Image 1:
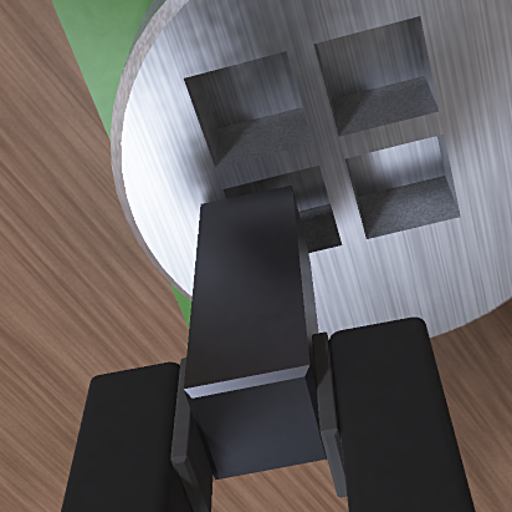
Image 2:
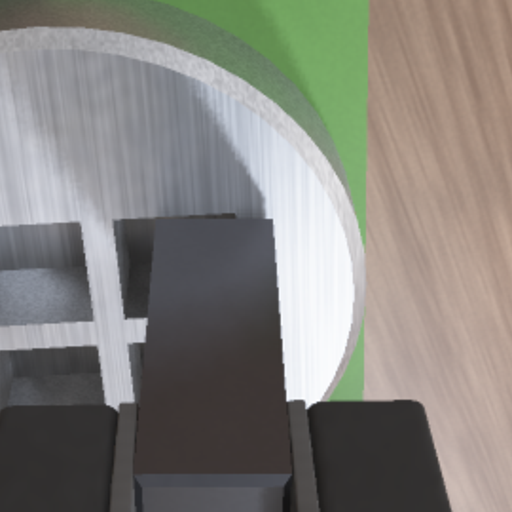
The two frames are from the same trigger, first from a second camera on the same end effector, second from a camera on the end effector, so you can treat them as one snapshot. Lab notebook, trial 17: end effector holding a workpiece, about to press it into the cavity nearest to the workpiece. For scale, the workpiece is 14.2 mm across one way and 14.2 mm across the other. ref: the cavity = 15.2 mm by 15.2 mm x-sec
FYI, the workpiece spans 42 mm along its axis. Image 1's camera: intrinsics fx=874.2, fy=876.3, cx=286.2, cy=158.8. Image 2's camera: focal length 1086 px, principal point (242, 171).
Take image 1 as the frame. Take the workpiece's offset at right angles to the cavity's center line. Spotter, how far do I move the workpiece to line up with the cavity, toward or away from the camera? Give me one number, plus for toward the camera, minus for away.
+1.9 mm

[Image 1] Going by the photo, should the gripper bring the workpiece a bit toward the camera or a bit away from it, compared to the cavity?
A bit toward the camera, 1.9 mm.

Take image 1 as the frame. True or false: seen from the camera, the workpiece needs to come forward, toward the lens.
True

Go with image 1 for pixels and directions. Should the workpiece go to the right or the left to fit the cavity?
It should go to the right.

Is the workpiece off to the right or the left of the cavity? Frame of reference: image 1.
It's off to the left.

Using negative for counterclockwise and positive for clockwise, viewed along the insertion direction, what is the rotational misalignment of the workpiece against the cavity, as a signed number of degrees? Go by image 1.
+3°

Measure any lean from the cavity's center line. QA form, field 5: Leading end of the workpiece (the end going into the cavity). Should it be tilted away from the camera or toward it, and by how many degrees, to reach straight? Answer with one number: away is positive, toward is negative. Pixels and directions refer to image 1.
-2°
